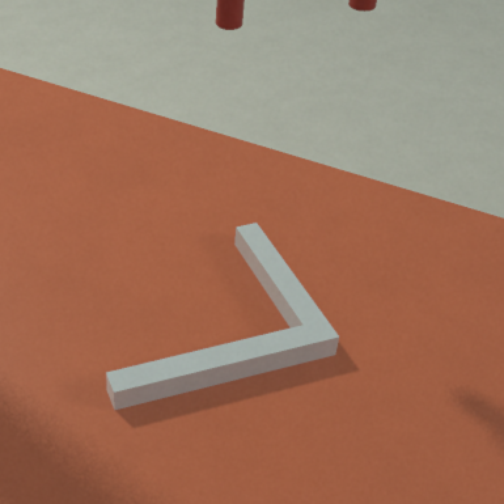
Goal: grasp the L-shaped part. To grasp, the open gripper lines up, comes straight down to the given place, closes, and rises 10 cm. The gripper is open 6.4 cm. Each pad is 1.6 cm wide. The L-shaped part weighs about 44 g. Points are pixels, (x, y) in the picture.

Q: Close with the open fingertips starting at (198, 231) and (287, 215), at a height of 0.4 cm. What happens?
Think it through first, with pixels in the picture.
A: Way in: clear.
Between the pads: nothing. They close 0.7 cm to the side of it.
Answer: The fingers miss it, and close on air.
